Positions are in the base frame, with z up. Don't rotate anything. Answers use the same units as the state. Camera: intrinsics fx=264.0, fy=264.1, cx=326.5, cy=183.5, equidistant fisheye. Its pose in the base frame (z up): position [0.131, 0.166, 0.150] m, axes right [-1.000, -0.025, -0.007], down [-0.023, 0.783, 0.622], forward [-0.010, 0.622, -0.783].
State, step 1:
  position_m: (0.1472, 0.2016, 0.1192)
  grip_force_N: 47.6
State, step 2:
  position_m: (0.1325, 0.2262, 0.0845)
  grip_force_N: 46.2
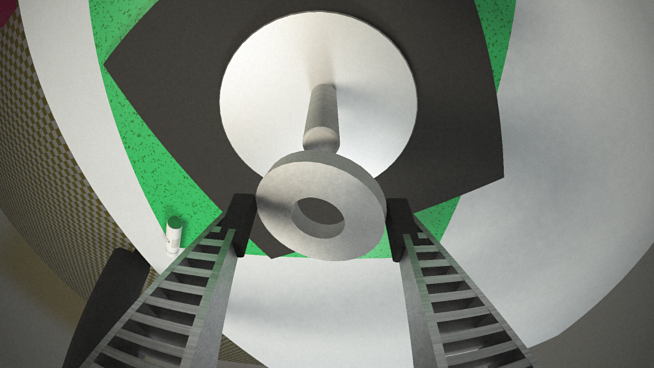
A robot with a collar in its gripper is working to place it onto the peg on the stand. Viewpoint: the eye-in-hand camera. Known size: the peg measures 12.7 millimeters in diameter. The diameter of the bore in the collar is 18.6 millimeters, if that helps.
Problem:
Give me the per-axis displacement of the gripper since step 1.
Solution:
(-0.0147, 0.0246, -0.0347)

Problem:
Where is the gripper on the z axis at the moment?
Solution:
0.0845

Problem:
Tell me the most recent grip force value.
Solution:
46.2 N
